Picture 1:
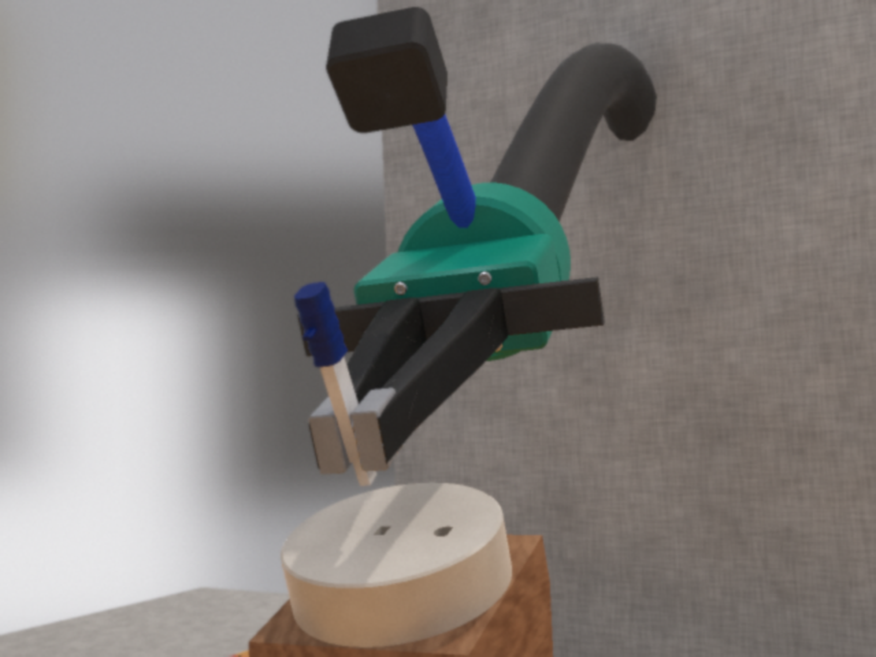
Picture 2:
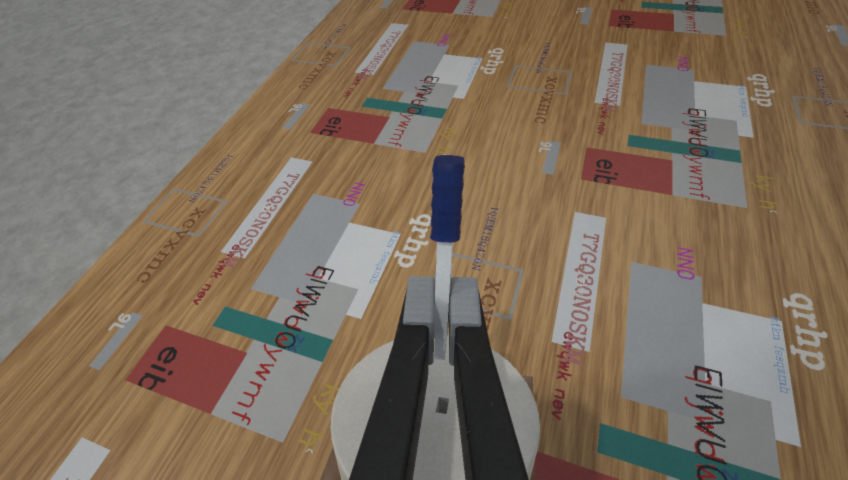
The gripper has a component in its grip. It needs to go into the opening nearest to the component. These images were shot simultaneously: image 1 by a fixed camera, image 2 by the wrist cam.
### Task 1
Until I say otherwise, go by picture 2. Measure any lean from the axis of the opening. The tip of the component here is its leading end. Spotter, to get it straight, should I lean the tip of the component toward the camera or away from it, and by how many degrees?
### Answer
Away from the camera, 10°

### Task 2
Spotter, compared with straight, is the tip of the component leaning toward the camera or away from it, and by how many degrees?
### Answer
Toward the camera, 10°

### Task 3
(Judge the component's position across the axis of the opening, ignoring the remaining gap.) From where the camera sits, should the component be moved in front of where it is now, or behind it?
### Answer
in front

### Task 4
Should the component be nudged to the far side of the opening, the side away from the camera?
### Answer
No

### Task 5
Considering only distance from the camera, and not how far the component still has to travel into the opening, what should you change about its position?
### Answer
Move it closer to the camera

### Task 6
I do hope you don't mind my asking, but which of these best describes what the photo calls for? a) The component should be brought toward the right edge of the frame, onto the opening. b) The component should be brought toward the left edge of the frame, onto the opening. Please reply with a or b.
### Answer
a

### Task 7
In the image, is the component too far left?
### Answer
Yes

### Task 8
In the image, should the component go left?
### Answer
No
